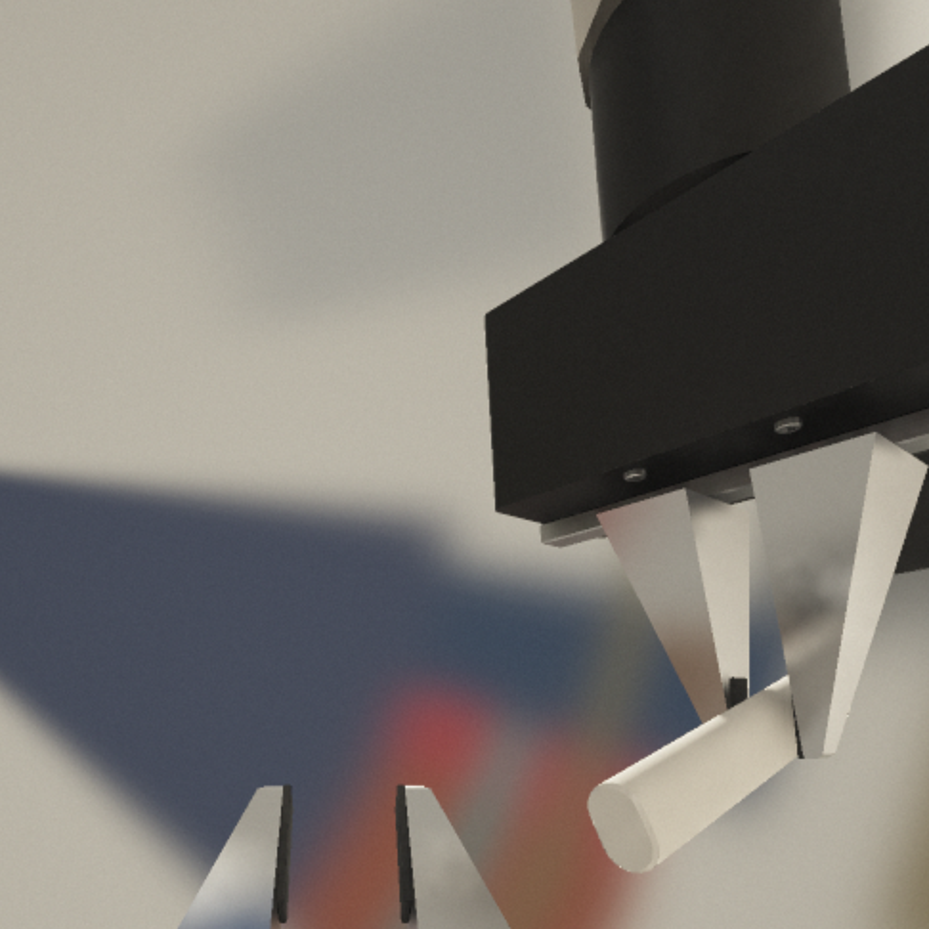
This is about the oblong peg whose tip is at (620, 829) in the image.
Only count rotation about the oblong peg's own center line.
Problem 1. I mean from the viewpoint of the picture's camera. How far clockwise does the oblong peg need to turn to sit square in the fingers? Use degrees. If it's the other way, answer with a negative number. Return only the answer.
13
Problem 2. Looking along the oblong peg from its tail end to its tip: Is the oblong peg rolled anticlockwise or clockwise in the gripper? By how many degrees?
Clockwise, 13 degrees
